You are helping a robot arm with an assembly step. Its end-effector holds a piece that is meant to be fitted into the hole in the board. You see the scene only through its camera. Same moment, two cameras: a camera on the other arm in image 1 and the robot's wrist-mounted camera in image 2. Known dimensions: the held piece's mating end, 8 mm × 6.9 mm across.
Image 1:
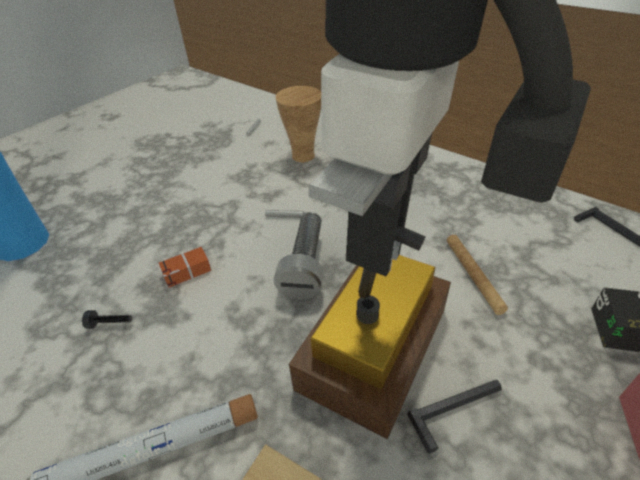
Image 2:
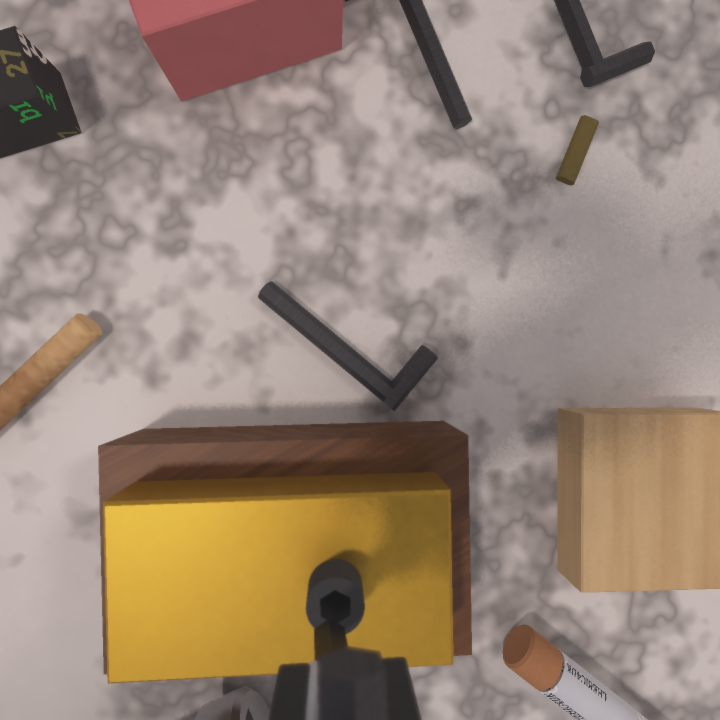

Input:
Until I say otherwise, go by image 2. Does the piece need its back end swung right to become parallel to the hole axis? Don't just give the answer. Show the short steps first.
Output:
Tip at (329, 636)
20 mm back along its center line: (334, 681)
If it were straight, that would be at (328, 700)
The difference has a component of 6.3 px right
At about 5.42 px/mm, that's 6.3 / 5.42 = 1.2 mm
Its back end leans asin(1.2 / 20) = 3° that way, so its tip points left
Answer: No
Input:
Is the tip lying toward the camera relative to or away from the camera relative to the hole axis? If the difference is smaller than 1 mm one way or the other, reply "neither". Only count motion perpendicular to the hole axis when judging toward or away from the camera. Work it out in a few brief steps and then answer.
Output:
Image 2: tip at (329, 636), hole at (335, 607)
Image 1: tip at (363, 293), hole at (368, 303)
Let g be the gap along the axis, d the offset away from image 2's camera, and s the offset to the right in image 2
s ≈ -1.4 mm
In image 2 it looks 5.9 mm out along the axis: 0.47 g + 0.88 d + 0.01 s = 5.9
In image 1 it looks -2.8 mm across the axis (right is positive): -0.91 d - 0.41 s = -2.8
Solving: g = 5.6 mm, d = 3.7 mm
Answer: Away
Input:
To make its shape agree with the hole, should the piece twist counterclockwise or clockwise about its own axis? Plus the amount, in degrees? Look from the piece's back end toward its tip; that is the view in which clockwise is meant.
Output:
0 degrees
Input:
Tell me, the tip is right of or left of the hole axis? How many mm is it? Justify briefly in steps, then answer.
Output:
Tip at (329, 636), hole at (335, 607)
Gap along the axis ≈ 5.6 mm
Pushed straight in, it lands at (329, 622)
Its miss has a component of 5.9 px left
Scale that way ≈ 4.21 px/mm
Offset = 5.9 / 4.21 = 1.4 mm
Answer: Left, 1.4 mm
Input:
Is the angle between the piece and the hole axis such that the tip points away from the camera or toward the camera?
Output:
Away
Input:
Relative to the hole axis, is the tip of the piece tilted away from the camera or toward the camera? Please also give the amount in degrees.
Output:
Away, 9 degrees
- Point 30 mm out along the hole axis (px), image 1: (369, 269)
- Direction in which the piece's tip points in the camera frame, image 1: [-0.06, 0.64, 0.77]
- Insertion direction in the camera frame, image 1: [0.04, 0.73, 0.68]
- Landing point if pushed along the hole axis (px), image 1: (363, 300)
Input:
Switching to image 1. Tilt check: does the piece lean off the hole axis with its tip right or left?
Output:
Left
